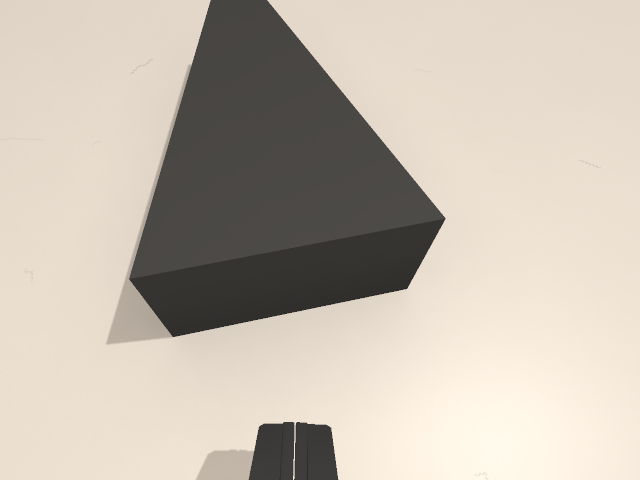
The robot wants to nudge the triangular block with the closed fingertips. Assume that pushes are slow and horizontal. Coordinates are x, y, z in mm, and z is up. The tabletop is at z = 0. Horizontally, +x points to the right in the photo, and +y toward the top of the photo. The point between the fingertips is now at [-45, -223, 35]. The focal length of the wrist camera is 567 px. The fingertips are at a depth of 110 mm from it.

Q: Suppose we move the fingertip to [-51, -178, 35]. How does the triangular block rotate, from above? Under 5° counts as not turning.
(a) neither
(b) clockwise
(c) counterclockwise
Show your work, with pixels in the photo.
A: The push goes from [294, 436] to [272, 226].
In the photo, it goes mostly up.
The center of mass is at [270, 180]. Projected to the push's height, it's at [268, 154].
The push's line passes through the center of mass.
Pushing up, through the center of mass, slides it with almost no turn.
Answer: a

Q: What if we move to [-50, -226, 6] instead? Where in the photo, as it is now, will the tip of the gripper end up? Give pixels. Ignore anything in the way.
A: [270, 463]

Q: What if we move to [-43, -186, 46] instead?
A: [304, 242]
